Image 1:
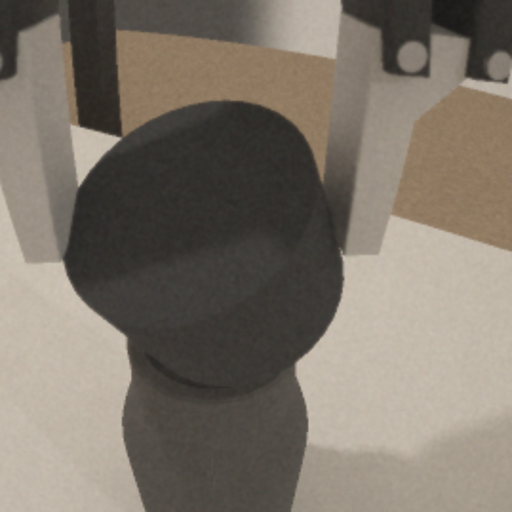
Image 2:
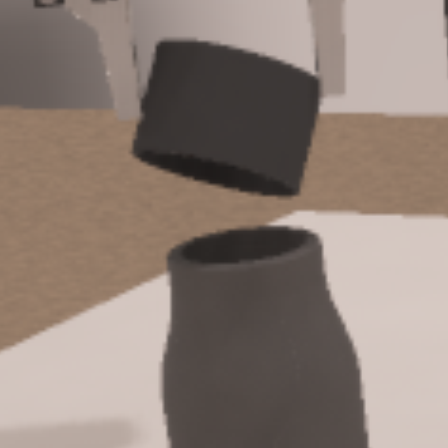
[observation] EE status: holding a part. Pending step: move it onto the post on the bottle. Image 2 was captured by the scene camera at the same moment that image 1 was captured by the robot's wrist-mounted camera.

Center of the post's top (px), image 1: (212, 333)
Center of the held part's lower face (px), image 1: (235, 281)
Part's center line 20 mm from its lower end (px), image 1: (202, 232)
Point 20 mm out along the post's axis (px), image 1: (211, 270)
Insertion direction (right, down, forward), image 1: [-0.03, 0.86, 0.52]
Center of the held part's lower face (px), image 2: (215, 174)
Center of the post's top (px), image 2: (243, 245)
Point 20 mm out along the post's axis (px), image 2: (234, 175)
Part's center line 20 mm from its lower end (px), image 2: (231, 104)
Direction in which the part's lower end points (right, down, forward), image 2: [-0.23, 0.97, -0.03]
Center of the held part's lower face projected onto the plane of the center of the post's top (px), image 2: (224, 244)
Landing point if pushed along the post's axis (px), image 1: (234, 345)
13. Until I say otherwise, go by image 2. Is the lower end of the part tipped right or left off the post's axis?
Left
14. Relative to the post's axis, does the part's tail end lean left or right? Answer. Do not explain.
Right
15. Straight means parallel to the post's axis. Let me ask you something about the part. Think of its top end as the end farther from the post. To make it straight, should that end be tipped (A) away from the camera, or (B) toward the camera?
B
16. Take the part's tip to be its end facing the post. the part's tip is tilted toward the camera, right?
yes
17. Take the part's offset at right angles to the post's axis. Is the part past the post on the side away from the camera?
Yes
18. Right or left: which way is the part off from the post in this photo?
It's off to the left.
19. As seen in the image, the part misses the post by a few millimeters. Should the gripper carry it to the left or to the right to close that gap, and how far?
To the right, 5.1 mm
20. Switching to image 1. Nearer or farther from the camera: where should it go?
farther
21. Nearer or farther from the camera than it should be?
nearer
